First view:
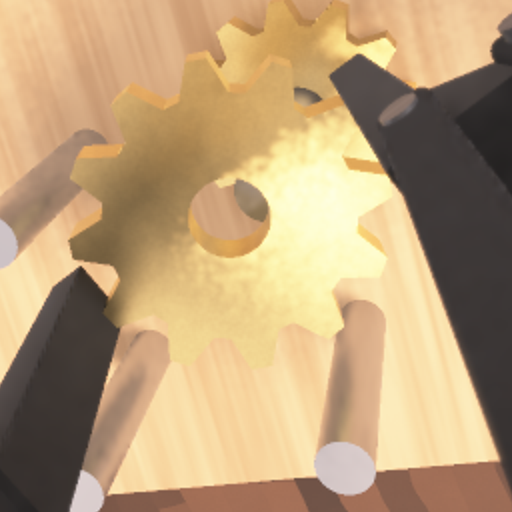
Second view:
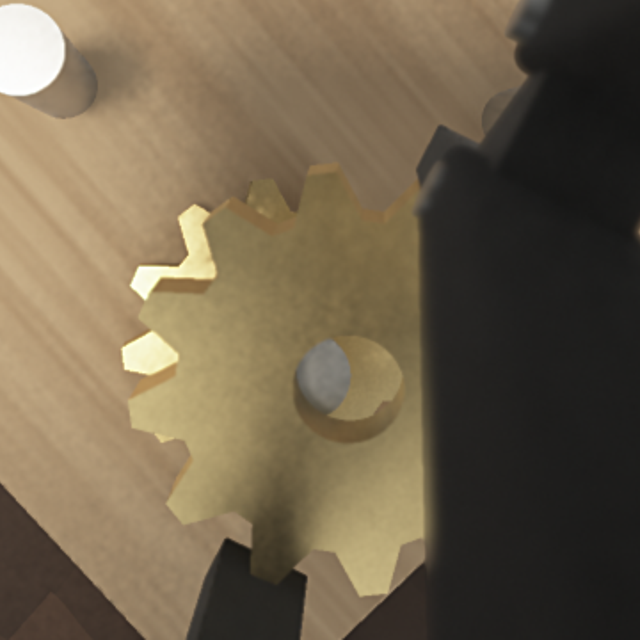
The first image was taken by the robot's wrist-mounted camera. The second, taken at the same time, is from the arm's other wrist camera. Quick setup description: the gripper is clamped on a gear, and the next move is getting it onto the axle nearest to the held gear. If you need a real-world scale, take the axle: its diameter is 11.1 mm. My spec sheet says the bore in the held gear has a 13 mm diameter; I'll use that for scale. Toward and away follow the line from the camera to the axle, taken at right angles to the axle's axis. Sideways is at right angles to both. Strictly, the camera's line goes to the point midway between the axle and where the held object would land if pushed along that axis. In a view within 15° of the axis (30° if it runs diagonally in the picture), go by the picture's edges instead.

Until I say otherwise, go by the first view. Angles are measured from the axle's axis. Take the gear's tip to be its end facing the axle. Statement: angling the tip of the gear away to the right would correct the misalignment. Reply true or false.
true

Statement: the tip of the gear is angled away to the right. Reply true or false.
false

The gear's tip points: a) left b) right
a

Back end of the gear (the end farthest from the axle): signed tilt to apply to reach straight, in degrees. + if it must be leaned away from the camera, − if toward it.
9.5°

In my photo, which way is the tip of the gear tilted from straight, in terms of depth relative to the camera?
Away from the camera

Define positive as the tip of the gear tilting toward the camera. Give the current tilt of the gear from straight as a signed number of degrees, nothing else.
-9.5

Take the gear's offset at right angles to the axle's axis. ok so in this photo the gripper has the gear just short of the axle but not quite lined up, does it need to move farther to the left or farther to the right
farther to the right

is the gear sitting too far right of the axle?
no

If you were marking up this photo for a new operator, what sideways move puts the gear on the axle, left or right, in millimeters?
Right, 4.6 mm
